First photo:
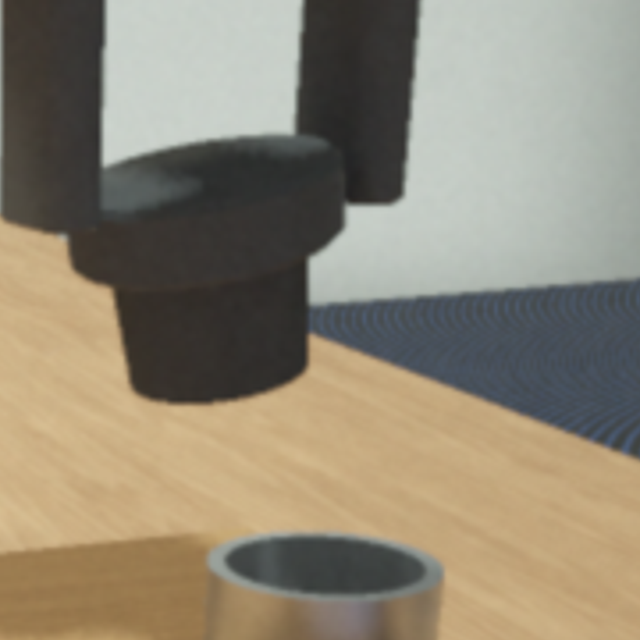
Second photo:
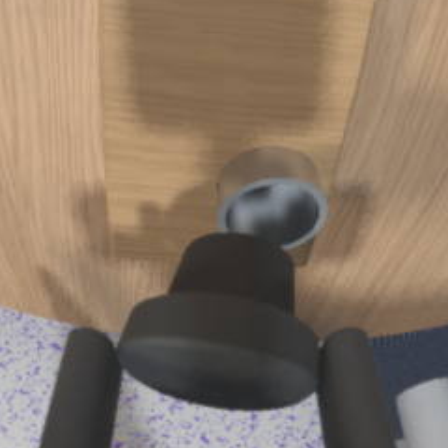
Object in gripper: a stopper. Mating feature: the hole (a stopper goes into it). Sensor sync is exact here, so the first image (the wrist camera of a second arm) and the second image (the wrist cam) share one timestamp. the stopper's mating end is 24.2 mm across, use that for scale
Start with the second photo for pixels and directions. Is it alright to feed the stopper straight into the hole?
Not yet. Swing the stopper's back end 11 degrees right, pivoting on its leading end. Shift the stopper 8.8 mm right and 12.4 mm to the far side. Then push it straight in.
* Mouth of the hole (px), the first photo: (323, 564)
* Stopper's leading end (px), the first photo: (218, 372)
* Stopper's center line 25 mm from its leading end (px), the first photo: (199, 186)
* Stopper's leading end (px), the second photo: (238, 266)
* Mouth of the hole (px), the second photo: (272, 218)
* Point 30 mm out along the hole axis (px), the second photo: (286, 313)
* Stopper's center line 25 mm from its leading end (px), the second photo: (214, 374)
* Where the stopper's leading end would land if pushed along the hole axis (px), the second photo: (235, 188)
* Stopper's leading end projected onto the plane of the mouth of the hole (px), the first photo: (208, 548)
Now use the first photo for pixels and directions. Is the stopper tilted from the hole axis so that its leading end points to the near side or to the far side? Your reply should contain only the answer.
Far side
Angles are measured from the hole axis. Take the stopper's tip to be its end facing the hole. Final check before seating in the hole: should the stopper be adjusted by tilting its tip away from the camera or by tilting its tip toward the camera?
It should be adjusted by tilting its tip 8° toward the camera.
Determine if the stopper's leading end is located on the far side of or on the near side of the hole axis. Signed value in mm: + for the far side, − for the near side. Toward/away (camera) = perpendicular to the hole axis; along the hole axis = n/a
4.1
